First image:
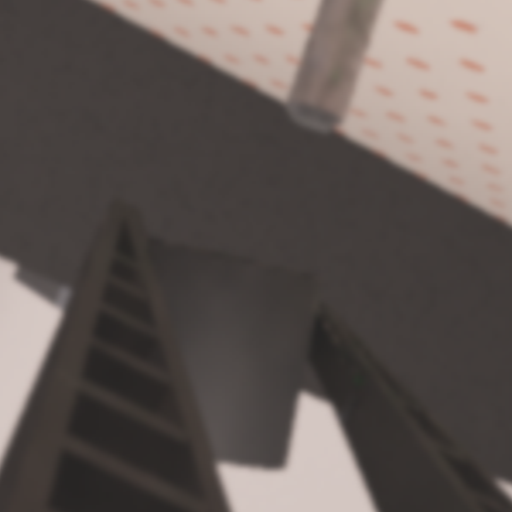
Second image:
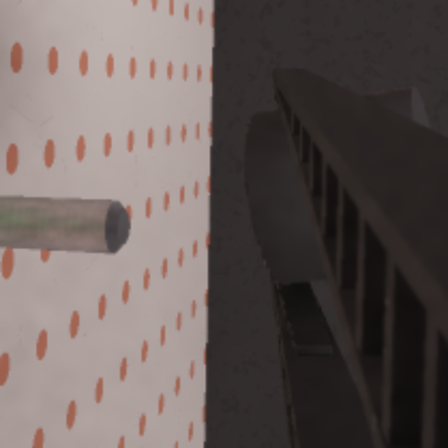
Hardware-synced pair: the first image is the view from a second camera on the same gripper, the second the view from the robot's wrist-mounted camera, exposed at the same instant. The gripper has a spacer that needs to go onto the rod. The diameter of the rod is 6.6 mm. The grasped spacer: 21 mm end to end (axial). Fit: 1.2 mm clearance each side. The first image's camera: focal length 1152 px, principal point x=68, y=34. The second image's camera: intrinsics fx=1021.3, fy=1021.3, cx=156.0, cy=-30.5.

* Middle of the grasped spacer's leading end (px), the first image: x=225, y=255
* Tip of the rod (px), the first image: x=311, y=123
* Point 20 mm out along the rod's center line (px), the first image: x=252, y=299
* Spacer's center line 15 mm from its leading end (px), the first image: x=200, y=384
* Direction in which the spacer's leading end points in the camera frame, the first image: [0.22, -0.96, 0.17]
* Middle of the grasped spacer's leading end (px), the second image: x=269, y=196
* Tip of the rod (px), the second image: x=124, y=227
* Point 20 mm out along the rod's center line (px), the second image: x=279, y=234
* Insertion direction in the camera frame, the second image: [-0.93, 0.05, 0.35]
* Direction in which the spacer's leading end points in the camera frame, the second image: [-0.93, 0.20, 0.32]
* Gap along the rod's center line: 15.3 mm
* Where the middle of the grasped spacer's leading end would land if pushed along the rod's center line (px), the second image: x=162, y=192
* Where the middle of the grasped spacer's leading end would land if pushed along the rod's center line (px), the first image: x=266, y=135
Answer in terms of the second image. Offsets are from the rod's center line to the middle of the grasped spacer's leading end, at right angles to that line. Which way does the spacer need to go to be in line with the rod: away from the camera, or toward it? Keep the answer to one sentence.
It needs to go toward the camera.
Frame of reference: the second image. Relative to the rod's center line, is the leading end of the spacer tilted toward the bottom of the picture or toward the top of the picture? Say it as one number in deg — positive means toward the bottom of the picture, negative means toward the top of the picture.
9
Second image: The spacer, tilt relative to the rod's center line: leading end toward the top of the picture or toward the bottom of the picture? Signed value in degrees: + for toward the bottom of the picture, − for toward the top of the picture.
9
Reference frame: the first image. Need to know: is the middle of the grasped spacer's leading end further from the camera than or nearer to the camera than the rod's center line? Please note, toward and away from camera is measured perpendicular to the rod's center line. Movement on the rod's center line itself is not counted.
Further
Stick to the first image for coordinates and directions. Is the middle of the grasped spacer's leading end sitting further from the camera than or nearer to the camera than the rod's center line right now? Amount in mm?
Further, 13.4 mm
